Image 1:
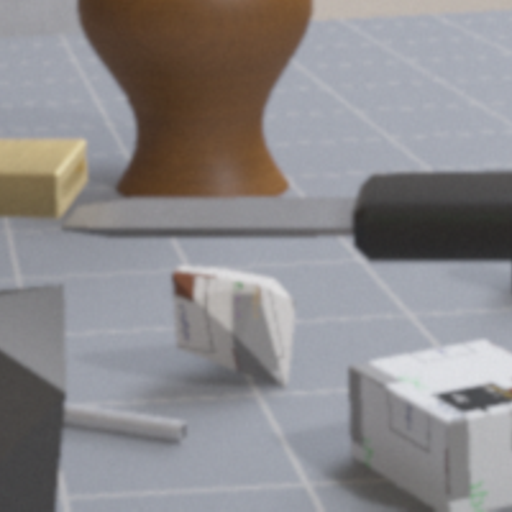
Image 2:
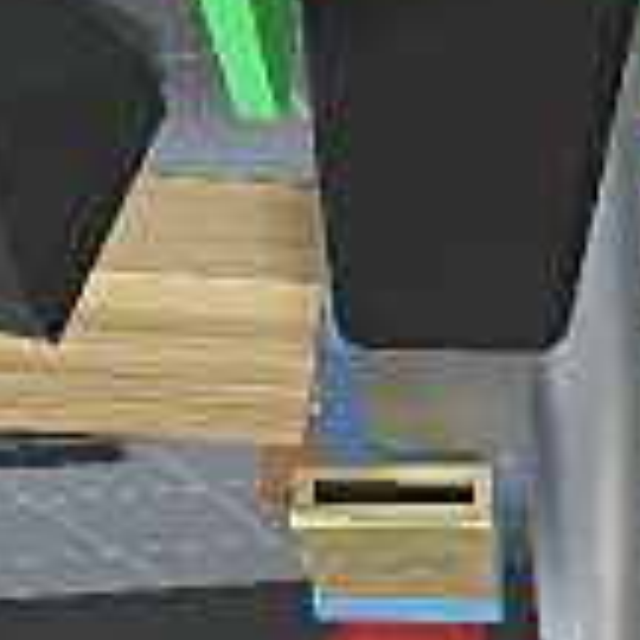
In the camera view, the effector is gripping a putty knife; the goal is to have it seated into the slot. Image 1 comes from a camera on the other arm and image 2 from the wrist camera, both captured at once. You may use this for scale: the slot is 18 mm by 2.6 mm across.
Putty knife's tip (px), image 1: (70, 218)
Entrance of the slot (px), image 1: (73, 178)
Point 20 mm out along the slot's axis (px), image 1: (200, 180)
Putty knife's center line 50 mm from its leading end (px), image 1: (404, 216)
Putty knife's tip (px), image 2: (444, 449)
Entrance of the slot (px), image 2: (393, 492)
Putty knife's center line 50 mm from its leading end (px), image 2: (452, 283)
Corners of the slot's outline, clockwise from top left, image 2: (313, 480), (474, 482), (474, 504), (312, 502)
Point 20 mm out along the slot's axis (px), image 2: (383, 431)
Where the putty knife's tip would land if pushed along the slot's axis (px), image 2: (444, 450)
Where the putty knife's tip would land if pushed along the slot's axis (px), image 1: (68, 218)
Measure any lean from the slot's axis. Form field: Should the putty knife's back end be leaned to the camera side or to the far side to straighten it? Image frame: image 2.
The back end should be leaned 3° to the far side.
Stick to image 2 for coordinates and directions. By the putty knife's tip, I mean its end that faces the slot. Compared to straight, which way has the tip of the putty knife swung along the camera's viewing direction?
Away from the camera
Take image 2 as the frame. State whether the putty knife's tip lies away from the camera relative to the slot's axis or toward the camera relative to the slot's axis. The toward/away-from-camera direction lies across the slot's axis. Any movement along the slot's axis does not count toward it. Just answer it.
Away
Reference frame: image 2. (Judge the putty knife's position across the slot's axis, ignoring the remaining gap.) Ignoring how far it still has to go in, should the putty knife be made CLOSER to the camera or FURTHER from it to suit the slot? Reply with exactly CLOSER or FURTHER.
CLOSER
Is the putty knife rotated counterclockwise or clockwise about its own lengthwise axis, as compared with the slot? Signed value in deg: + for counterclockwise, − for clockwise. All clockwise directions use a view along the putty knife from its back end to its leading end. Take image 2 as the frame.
0
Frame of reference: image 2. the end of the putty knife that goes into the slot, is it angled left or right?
left
